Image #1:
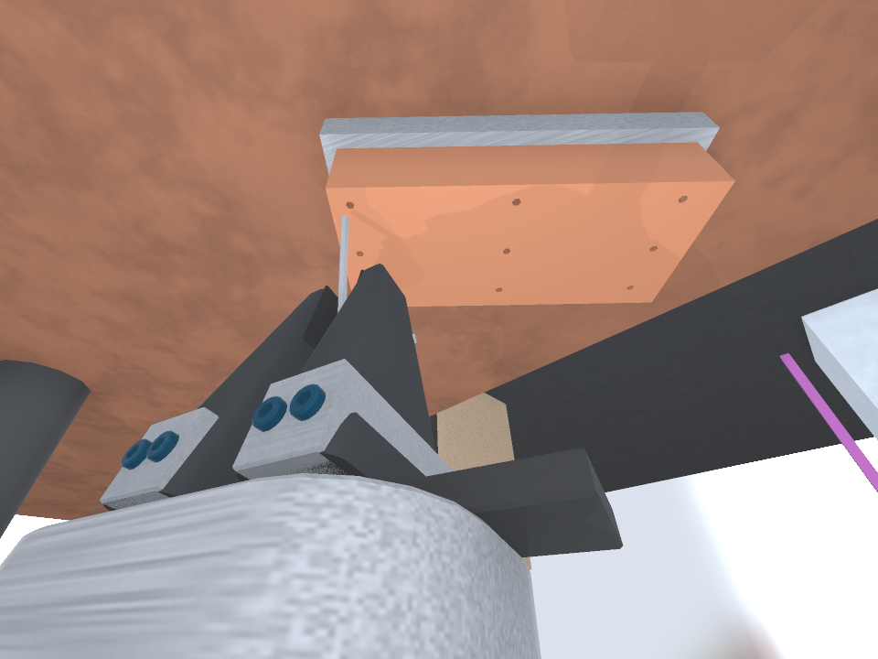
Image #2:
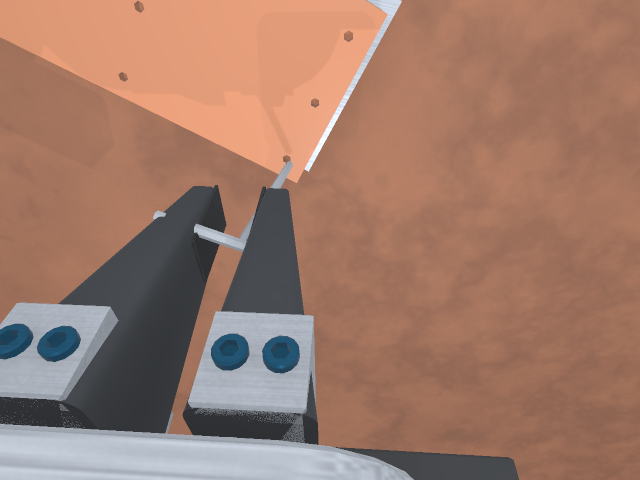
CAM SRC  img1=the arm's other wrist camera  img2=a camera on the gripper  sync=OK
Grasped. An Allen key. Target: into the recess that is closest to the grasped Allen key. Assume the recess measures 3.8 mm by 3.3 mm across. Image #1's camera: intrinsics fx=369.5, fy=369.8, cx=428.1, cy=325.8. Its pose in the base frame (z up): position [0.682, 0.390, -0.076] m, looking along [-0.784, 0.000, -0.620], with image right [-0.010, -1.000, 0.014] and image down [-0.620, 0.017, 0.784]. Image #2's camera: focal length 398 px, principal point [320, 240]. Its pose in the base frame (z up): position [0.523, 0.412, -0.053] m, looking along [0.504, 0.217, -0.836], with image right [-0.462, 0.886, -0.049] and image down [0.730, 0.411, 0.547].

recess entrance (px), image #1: [350, 205]
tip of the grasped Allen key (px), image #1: [344, 217]
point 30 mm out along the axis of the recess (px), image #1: [340, 251]
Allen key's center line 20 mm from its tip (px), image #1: [343, 249]
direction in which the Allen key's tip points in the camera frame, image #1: [-0.12, -0.79, 0.60]
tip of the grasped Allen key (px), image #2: [289, 164]
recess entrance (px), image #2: [286, 159]
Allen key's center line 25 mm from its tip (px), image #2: [276, 186]
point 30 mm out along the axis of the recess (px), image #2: [276, 189]
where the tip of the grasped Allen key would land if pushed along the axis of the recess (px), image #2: [291, 158]
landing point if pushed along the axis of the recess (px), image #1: [346, 207]
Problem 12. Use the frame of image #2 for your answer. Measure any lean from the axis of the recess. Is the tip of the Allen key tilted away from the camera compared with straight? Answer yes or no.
yes
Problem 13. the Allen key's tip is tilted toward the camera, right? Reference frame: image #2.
no
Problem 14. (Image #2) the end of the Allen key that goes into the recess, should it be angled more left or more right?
left
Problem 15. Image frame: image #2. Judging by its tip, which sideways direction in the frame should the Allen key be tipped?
Left
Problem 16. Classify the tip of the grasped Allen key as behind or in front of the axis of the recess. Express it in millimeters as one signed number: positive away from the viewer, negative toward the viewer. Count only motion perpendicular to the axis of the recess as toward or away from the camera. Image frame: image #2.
-1.0
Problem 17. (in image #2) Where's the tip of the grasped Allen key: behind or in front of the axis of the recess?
in front
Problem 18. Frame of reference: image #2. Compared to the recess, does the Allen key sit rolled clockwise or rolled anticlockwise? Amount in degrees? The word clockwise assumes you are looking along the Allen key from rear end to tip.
Can't tell exactly from this view: somewhere between 12.0 degrees clockwise and 22.0 degrees anticlockwise. I'd look again from closer, or from another side.
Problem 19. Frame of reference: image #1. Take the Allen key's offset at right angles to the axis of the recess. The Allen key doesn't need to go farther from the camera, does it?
No, it doesn't.
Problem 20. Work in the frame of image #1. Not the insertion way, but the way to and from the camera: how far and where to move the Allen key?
1.8 mm closer to the camera
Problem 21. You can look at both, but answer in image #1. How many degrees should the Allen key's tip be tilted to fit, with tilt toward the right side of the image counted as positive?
5.9°
